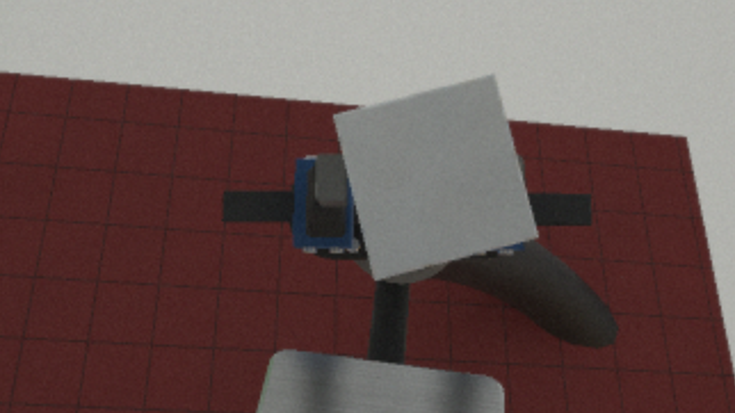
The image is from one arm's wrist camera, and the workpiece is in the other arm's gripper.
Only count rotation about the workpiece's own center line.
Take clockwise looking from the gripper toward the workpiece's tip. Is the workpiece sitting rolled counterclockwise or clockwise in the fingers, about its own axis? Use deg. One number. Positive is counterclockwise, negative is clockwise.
-15
